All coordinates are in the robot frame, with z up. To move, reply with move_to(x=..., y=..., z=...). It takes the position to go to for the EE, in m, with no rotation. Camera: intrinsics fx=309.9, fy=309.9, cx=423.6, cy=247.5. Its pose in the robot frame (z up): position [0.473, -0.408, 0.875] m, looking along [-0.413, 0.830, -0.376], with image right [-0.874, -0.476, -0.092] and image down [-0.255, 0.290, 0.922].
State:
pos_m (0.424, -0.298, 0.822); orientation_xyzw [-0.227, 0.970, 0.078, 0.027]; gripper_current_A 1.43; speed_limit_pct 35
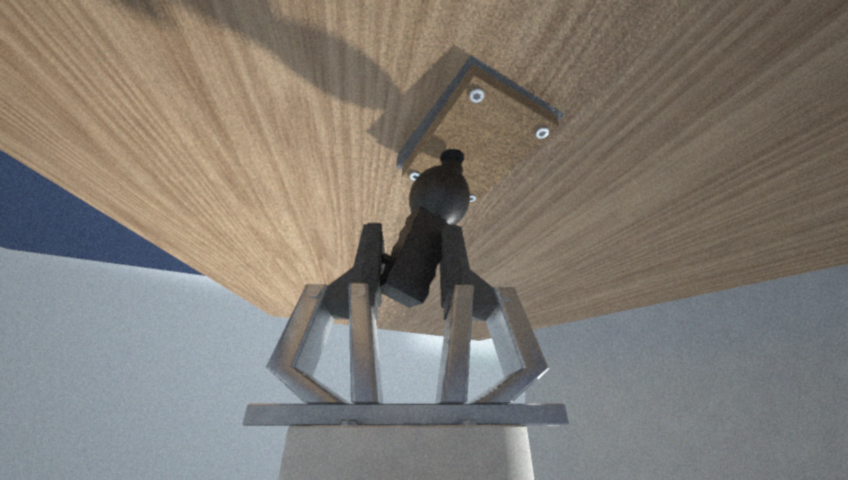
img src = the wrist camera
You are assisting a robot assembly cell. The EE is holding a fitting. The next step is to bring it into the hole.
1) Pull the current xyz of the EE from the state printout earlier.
(0.424, -0.298, 0.822)
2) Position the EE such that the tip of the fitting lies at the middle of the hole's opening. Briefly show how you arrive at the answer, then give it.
Now at (0.424, -0.298, 0.822)
Move by (0.000, 0.001, -0.006)
x: 0.424 + 0.000 = 0.424
y: -0.298 + 0.001 = -0.297
z: 0.822 - 0.006 = 0.816
Answer: move_to(x=0.424, y=-0.297, z=0.816)
